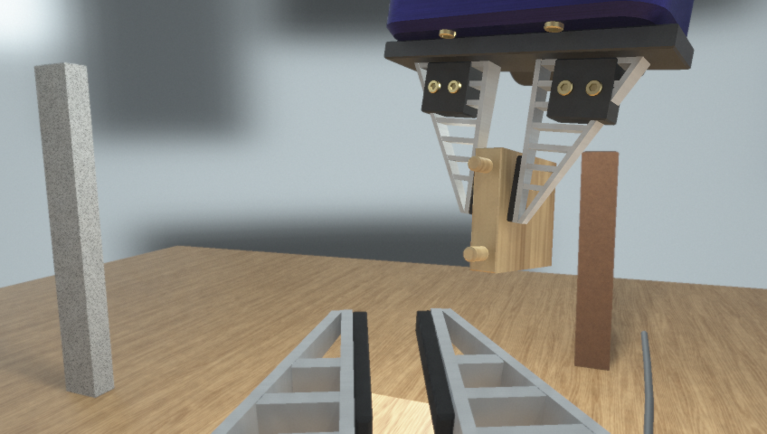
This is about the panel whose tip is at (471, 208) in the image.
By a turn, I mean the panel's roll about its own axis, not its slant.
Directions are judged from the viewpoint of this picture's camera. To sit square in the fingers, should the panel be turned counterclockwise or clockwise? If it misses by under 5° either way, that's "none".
Clockwise

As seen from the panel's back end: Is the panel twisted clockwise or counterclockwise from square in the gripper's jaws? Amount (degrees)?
7° clockwise

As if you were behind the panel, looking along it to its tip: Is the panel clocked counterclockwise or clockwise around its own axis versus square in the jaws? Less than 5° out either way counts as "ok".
Clockwise

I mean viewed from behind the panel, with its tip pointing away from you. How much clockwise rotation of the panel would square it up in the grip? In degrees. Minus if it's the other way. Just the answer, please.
-7
